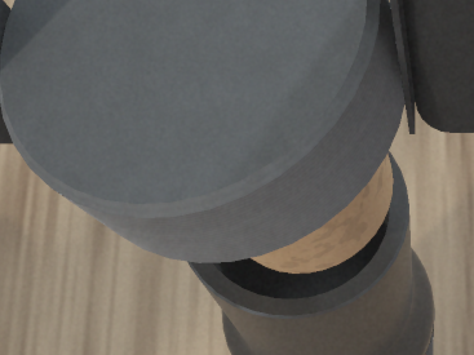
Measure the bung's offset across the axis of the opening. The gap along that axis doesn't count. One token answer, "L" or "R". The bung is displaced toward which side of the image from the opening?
R
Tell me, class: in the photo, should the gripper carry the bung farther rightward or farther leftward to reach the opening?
It should carry it farther leftward.
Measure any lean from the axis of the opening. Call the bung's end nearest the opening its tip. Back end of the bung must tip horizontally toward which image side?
Right
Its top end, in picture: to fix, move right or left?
right
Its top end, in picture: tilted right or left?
left
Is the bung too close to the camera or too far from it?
Too close
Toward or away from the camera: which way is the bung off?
Toward the camera
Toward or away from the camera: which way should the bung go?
Away from the camera
